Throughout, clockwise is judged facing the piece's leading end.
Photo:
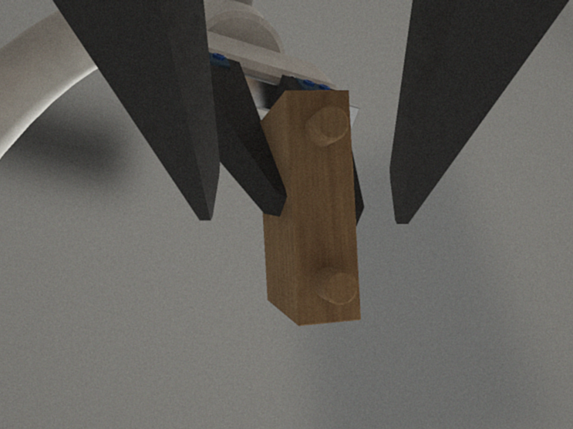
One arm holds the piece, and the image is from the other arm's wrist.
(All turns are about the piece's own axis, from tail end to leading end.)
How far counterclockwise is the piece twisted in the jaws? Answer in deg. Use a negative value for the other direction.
13.6
